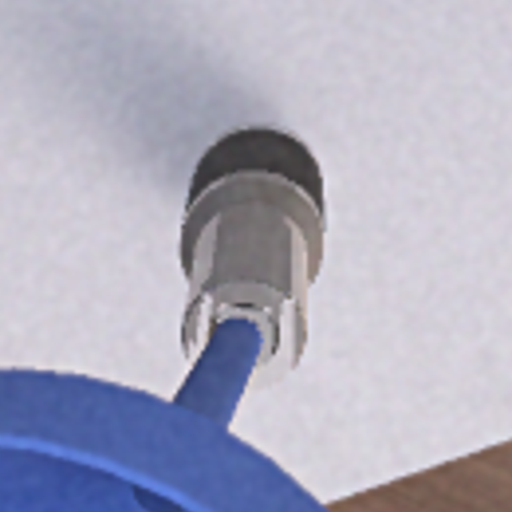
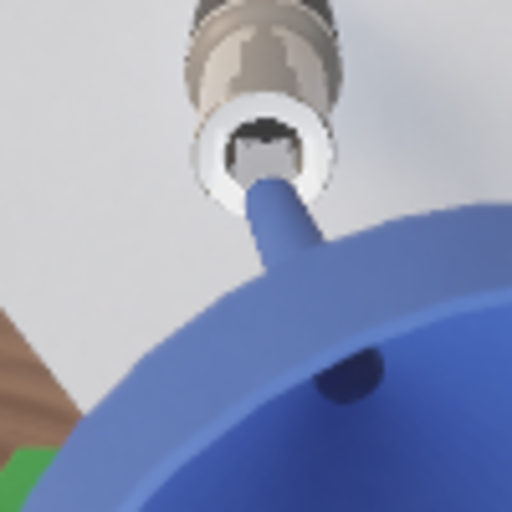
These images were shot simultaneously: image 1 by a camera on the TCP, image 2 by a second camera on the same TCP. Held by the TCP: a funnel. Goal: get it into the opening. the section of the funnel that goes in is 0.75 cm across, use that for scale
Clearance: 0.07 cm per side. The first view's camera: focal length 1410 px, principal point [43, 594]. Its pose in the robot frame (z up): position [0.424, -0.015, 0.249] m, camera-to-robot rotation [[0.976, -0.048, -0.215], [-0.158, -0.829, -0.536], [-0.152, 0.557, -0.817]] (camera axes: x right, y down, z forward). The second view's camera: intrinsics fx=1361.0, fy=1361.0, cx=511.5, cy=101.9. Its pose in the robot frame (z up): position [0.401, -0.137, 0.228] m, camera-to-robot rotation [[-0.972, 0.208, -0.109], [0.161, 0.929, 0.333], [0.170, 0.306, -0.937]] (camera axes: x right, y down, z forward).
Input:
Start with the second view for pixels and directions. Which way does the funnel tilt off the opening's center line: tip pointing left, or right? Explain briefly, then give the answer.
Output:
Tip at [271, 203]
50 mm back along its center line: [386, 451]
If it were straight, that would be at [274, 465]
The difference has a component of 112.0 px right
At about 13.98 px/mm, that's 112.0 / 13.98 = 8.0 mm
Its tail end leans asin(8.0 / 50) = 9° that way, so its tip points left
So: Left

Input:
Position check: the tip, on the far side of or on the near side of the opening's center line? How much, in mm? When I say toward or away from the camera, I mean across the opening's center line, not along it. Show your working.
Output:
The second view: tip at [271, 203], opening at [264, 156]
The first view: tip at [238, 340], opening at [243, 337]
Let g be the gap along the axis, d the offset away from the second view's camera, and s the offset to the right in the second view
s ≈ 0.7 mm
In the second view it looks 4.9 mm out along the axis: 0.34 g + 0.94 d - 0.01 s = 4.9
In the first view it looks 0.4 mm out along the axis: 0.4 g - 0.91 d - 0.05 s = 0.4
Solving: g = 7.1 mm, d = 2.6 mm
So: Far side, 2.6 mm
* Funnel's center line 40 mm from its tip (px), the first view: [155, 501]
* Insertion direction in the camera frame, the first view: [0.15, -0.56, 0.82]
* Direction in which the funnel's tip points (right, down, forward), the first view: [0.31, -0.53, 0.79]
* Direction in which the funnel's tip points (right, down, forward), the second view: [-0.33, -0.30, 0.90]
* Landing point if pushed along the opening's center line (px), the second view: [271, 179]
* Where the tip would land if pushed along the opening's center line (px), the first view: [240, 316]

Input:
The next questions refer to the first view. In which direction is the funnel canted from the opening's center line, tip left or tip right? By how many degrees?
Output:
Right, 9°
